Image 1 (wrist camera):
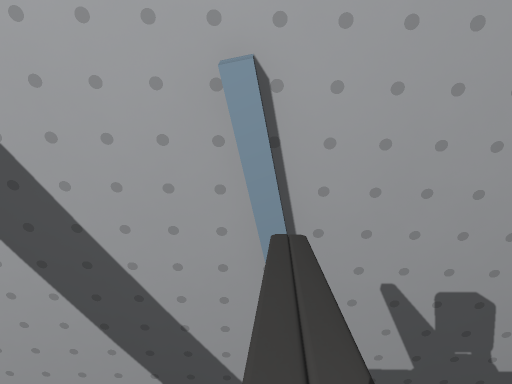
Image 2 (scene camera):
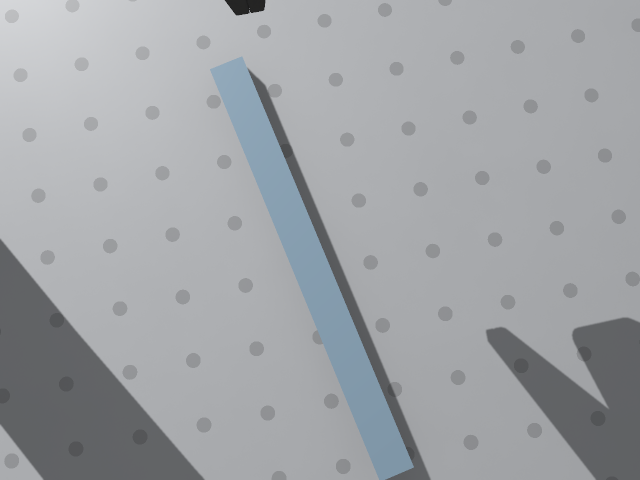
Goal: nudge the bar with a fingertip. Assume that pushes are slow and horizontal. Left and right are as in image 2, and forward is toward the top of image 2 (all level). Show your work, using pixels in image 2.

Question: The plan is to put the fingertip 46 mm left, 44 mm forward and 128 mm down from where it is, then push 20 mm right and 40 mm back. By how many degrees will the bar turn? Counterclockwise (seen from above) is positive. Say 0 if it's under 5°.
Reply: Center of mass: (309, 263)
Path: (197, 38) to (231, 106)
The line of the push goes through the center of mass.
That leaves almost no lever to turn it.
Answer: 0
